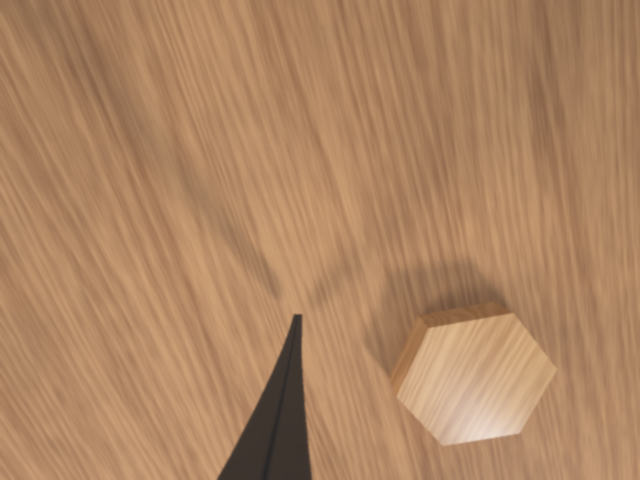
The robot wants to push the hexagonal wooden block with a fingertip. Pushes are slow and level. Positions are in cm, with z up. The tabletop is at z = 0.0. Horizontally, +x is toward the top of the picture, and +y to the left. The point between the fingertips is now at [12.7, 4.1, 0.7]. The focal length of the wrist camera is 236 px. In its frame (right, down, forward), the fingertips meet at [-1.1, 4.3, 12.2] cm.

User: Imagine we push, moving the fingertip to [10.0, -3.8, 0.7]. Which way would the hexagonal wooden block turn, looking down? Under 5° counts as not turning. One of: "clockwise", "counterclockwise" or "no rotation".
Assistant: no rotation
